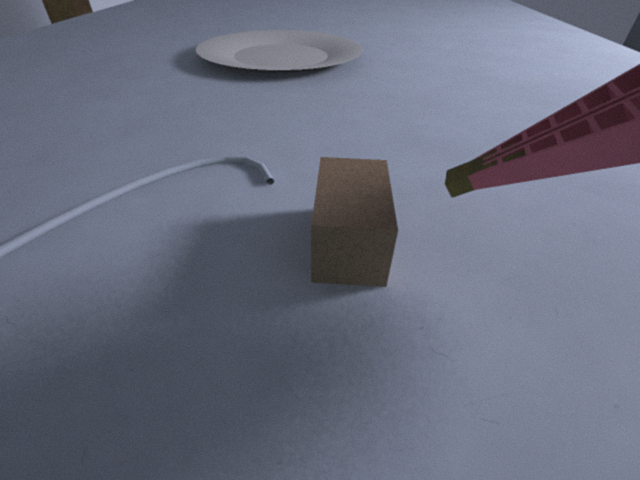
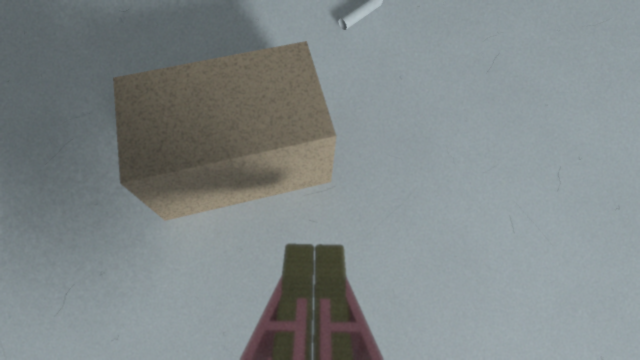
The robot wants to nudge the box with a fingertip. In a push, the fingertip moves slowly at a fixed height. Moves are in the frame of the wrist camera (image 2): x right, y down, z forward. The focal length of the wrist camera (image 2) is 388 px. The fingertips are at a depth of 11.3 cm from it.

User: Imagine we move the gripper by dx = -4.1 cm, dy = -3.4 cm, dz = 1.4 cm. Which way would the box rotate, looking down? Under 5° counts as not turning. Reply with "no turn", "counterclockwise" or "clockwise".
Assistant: clockwise

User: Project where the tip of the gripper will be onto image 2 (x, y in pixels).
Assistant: (189, 144)

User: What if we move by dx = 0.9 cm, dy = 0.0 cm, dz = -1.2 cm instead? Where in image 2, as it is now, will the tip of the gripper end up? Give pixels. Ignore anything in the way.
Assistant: (347, 266)

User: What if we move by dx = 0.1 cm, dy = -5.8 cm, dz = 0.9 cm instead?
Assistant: (319, 68)

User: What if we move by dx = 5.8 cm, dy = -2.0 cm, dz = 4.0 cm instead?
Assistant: (463, 186)
